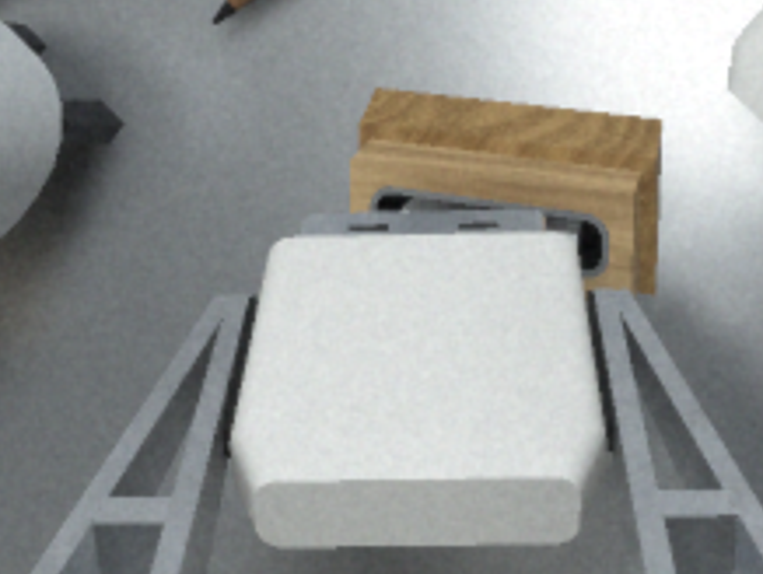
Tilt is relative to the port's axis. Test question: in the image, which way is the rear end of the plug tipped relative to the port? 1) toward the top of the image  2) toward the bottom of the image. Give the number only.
2
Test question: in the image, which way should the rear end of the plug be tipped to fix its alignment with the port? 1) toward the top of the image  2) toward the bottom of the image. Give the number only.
1
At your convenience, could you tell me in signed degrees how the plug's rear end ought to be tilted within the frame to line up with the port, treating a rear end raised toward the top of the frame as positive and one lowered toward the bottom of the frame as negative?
+17.3°
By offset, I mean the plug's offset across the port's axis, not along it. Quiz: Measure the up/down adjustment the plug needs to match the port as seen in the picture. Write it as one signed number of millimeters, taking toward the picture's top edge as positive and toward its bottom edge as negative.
-4 mm
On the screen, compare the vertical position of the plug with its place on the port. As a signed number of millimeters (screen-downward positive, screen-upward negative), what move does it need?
+4 mm
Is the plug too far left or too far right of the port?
left
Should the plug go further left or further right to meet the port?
right
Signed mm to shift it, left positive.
-5 mm
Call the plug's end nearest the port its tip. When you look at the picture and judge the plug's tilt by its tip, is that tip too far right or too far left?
The tip is too far left.
